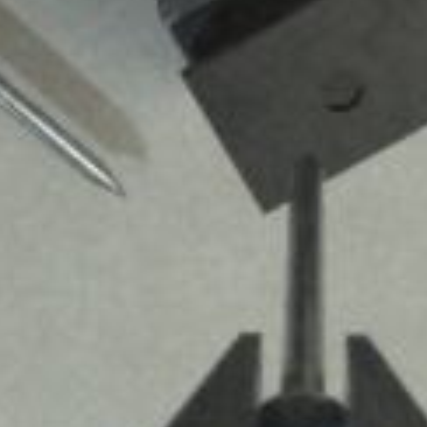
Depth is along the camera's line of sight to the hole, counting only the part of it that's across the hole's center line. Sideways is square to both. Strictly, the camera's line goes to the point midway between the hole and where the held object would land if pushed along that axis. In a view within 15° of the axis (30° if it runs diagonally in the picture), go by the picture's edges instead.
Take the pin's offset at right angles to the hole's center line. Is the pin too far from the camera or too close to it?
Too far from the camera, by 1.9 mm.

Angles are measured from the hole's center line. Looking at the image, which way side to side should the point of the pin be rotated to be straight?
Left

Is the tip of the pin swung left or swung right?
It's swung right.

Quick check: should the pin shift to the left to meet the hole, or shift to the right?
It should shift to the right.
